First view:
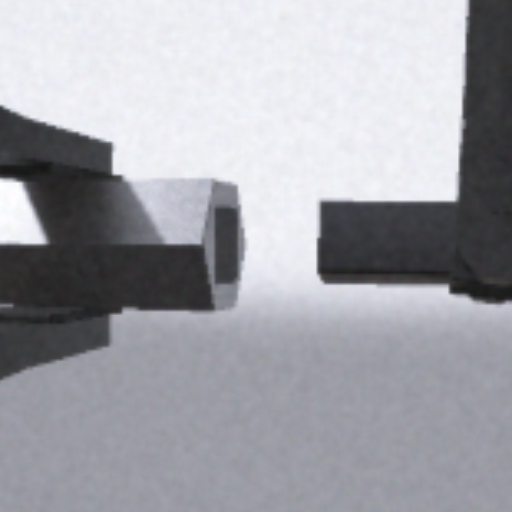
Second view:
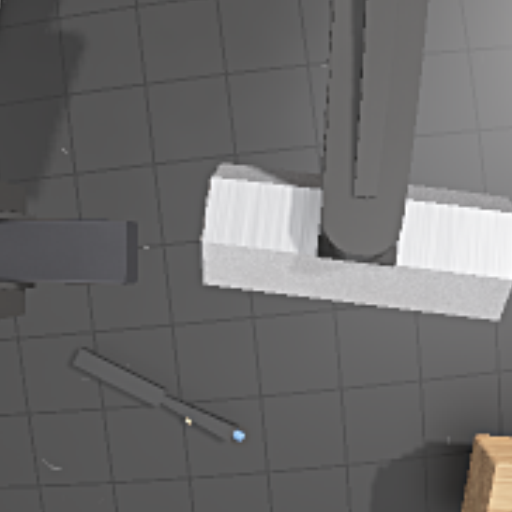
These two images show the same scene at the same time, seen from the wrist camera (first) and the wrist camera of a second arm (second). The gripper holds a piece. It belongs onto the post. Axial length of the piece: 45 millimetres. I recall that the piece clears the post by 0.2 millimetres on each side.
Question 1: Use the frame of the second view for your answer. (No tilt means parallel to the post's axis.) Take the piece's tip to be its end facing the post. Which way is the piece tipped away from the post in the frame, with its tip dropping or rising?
rising
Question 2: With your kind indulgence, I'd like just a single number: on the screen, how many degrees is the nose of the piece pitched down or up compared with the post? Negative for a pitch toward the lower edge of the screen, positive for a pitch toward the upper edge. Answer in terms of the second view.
+6°
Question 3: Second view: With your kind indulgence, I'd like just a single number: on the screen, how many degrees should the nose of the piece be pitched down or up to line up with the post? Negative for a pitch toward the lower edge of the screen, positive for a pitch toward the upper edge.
-6°
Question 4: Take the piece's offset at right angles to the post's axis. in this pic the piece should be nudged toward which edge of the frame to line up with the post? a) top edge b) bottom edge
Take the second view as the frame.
b
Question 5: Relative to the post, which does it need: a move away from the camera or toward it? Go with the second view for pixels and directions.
toward
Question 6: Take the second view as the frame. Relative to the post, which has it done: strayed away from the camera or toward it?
away
